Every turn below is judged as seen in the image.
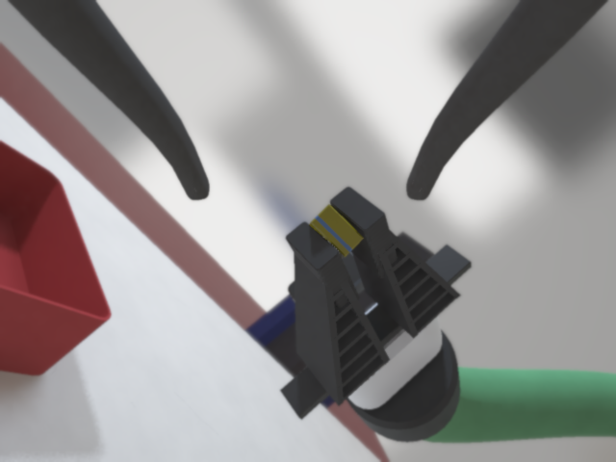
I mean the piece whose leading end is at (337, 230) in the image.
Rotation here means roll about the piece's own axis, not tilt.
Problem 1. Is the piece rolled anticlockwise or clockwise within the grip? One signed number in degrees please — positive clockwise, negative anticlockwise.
-6
